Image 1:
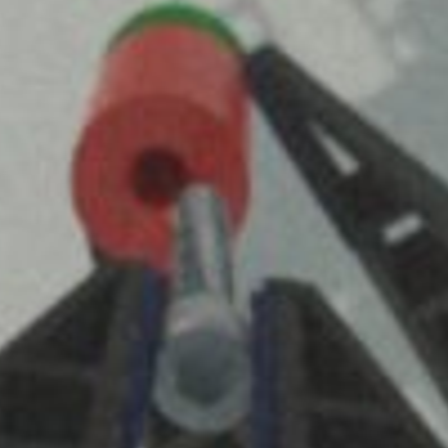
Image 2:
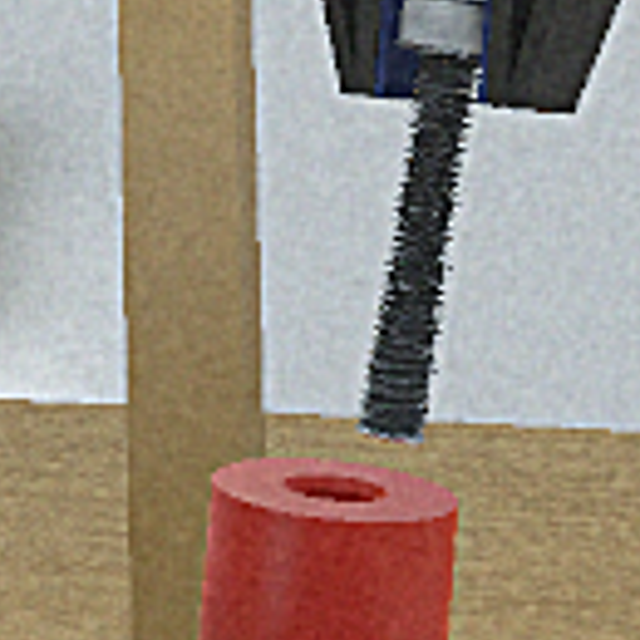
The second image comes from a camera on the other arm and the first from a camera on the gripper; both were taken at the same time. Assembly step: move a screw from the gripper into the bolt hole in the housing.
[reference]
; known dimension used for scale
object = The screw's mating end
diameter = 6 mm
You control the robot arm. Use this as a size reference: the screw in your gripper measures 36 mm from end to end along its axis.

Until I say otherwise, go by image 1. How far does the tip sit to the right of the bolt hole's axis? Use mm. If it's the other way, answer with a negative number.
5.1
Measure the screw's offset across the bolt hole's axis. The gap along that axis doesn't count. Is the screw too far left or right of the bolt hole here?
right
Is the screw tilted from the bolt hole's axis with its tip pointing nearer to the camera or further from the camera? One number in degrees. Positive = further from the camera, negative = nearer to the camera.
5
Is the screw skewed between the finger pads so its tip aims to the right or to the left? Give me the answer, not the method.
left
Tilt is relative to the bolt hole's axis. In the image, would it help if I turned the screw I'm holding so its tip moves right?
Yes
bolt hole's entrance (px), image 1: (159, 183)
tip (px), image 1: (202, 211)
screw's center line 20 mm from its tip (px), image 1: (203, 292)
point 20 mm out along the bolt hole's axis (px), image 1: (144, 274)
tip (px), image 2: (389, 436)
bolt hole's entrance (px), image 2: (335, 487)
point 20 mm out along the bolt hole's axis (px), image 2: (354, 245)
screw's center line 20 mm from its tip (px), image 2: (429, 191)
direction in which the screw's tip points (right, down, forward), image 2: [-0.17, 0.97, -0.14]
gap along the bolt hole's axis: 5.2 mm
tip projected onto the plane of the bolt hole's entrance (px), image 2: (384, 502)
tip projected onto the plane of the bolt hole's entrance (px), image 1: (204, 190)
